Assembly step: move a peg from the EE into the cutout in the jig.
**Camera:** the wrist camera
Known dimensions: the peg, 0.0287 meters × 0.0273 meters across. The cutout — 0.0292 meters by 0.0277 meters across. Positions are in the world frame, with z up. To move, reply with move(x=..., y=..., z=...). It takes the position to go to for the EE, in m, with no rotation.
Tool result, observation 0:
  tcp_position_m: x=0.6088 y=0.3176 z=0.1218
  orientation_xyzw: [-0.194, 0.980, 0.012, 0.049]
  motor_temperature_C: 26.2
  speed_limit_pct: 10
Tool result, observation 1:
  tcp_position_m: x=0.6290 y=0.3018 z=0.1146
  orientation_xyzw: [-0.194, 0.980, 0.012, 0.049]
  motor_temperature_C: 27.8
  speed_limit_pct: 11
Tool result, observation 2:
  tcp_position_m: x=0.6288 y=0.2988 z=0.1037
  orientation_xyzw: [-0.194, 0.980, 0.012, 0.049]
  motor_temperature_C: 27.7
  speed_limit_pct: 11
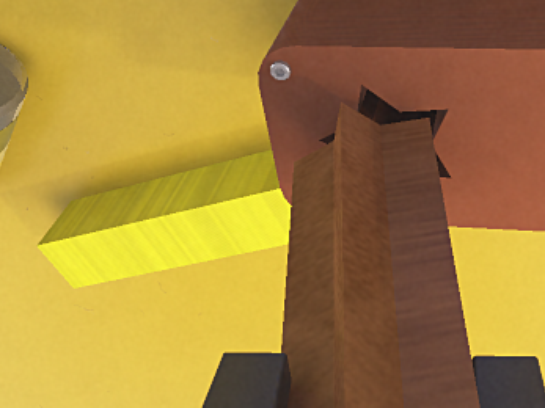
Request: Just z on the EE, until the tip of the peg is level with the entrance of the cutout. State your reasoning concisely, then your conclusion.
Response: Now at x=0.6288 y=0.2988 z=0.1037
Move by x=0.0000 y=0.0000 z=-0.0049
x: 0.6288 + 0.0000 = 0.6288
y: 0.2988 + 0.0000 = 0.2988
z: 0.1037 - 0.0049 = 0.0988
So: move(x=0.6288, y=0.2988, z=0.0988)
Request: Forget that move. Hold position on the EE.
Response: move(x=0.6288, y=0.2988, z=0.1037)
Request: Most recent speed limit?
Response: 11%
